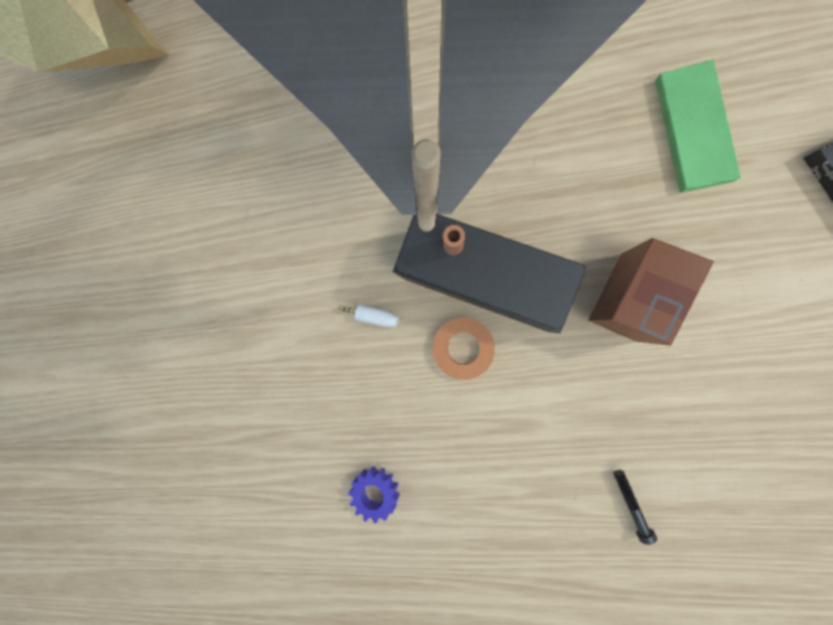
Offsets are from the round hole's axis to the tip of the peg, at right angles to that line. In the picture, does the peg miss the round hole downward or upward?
It misses downward in the picture.
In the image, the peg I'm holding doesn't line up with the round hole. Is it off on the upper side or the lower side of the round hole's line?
lower
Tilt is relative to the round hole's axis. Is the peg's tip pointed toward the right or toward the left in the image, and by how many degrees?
Toward the left, 4°
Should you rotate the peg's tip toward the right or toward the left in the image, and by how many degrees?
Toward the right, 4°
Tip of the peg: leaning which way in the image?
Left
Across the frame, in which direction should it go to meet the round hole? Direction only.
right
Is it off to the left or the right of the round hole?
left
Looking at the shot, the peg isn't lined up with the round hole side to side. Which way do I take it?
Right
